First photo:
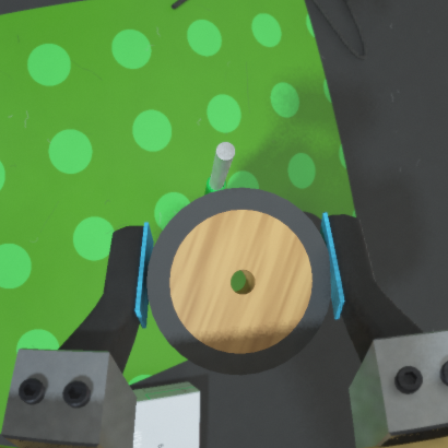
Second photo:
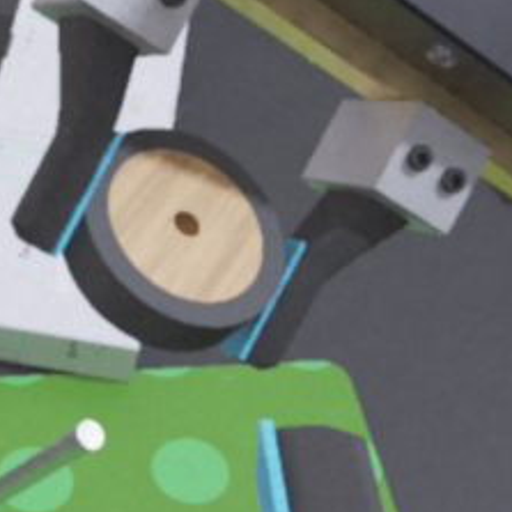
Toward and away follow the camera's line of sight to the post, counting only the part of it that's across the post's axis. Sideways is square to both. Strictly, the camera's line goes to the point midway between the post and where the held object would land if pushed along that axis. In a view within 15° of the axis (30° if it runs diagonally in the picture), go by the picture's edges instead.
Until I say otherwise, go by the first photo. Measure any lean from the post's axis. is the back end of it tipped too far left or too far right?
right
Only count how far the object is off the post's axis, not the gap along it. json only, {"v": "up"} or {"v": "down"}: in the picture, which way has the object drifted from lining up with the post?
{"v": "down"}
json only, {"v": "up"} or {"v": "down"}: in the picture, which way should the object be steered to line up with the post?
{"v": "up"}
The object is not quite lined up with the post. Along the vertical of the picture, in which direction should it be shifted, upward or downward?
Upward
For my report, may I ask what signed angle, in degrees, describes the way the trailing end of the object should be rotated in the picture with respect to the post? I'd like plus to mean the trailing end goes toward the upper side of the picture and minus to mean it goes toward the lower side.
+2°
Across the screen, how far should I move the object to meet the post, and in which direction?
0.8 mm to the left
